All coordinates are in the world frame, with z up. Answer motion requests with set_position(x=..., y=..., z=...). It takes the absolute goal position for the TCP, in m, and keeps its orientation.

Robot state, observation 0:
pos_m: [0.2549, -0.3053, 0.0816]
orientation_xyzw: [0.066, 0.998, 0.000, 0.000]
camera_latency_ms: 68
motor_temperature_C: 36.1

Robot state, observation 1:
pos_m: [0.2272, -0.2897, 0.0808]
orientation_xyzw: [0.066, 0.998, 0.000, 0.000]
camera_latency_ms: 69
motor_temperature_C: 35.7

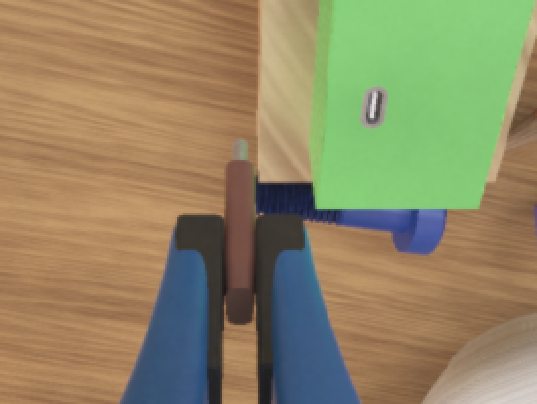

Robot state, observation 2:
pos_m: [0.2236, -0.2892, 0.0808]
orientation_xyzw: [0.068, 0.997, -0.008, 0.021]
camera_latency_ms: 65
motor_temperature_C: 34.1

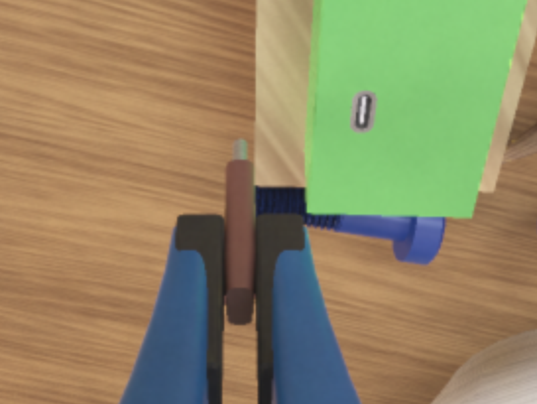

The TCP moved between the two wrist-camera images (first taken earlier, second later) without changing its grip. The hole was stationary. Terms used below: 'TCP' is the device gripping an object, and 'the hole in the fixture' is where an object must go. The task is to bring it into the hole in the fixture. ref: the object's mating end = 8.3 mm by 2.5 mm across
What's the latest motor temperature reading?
34.1 C
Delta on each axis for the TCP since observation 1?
[-0.0036, 0.0005, 0.0000]
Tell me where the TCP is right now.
[0.2236, -0.2892, 0.0808]
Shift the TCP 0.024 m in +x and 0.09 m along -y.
set_position(x=0.2476, y=-0.3792, z=0.0808)
